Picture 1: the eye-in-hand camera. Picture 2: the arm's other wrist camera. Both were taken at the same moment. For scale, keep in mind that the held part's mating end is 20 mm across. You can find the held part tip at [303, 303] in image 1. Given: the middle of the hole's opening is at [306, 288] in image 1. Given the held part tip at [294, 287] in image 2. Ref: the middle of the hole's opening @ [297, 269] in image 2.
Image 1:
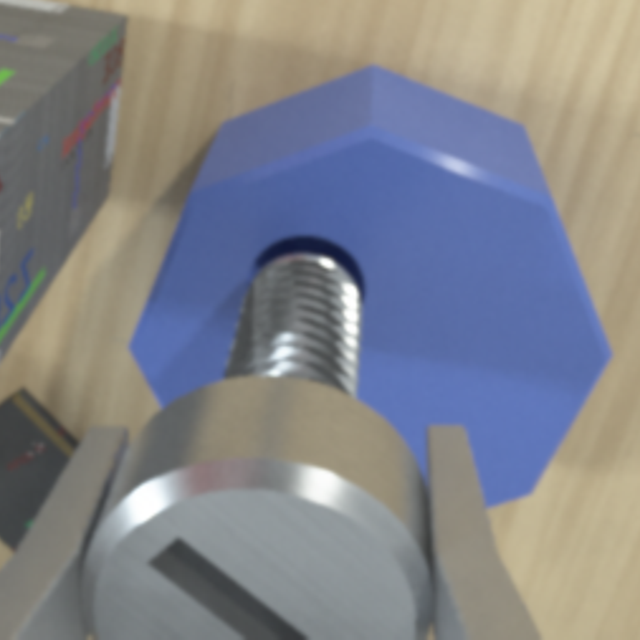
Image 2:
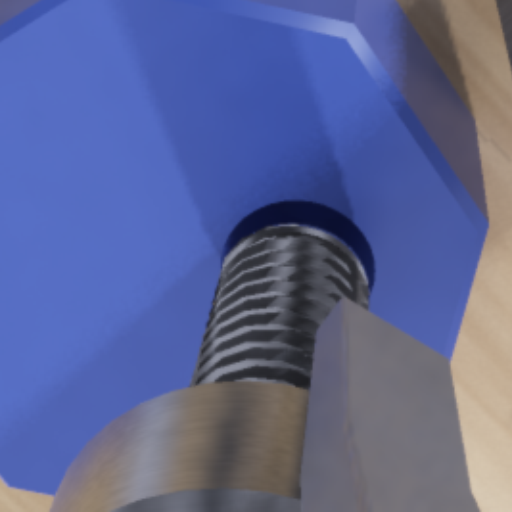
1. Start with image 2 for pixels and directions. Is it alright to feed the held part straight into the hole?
Yes. It's lined up and straight, so guide it straight in.
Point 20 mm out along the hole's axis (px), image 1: [294, 360]
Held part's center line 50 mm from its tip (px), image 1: [265, 549]
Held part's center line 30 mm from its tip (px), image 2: [268, 450]
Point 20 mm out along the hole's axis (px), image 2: [282, 364]
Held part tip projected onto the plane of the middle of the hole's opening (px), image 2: [297, 269]
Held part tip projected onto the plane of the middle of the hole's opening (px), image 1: [305, 288]

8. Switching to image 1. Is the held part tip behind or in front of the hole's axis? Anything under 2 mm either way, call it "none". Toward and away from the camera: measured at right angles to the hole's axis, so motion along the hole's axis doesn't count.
none
